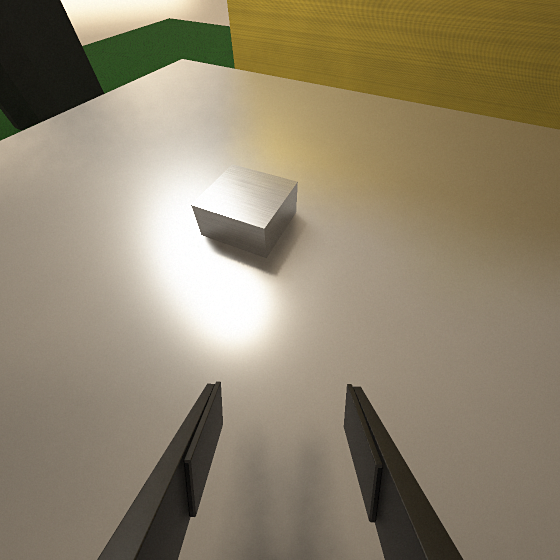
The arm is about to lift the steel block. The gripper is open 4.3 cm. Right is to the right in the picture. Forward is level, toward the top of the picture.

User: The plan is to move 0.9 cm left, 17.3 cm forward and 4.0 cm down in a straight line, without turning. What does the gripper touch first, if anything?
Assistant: The steel block
